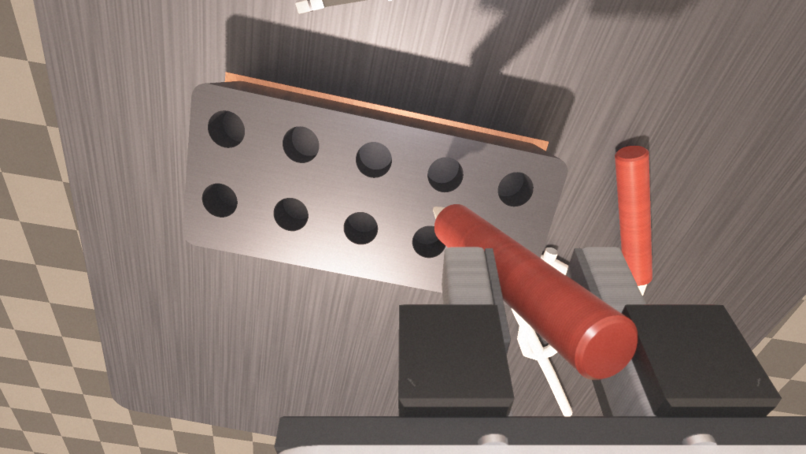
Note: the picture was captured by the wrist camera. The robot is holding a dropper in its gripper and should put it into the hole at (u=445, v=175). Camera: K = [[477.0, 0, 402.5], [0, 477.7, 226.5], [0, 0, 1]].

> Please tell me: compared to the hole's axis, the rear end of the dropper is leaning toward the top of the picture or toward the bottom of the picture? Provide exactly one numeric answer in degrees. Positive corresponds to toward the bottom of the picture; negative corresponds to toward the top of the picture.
1
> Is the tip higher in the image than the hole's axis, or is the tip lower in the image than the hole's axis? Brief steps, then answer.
Tip at (435, 209), hole at (445, 175)
Gap along the axis ≈ 16.7 mm
Pushed straight in, it lands at (432, 197)
Its miss has a component of 22.5 px toward the bottom of the picture
Scale that way ≈ 2.49 px/mm
Offset = 22.5 / 2.49 = 9.0 mm
Final answer: Lower
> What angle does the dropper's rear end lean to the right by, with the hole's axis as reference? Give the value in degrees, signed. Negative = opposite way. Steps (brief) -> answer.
Tip at (435, 209)
50 mm back along its center line: (501, 262)
If it were straight, that would be at (447, 262)
The difference has a component of 54.7 px to the right
At about 3.76 px/mm, that's 54.7 / 3.76 = 14.5 mm
Its rear end leans asin(14.5 / 50) = 17° that way, so its tip points to the left
Final answer: 17
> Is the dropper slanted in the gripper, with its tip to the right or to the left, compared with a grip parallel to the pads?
Left
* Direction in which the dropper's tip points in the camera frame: [-0.29, -0.32, 0.90]
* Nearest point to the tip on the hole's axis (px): (449, 184)
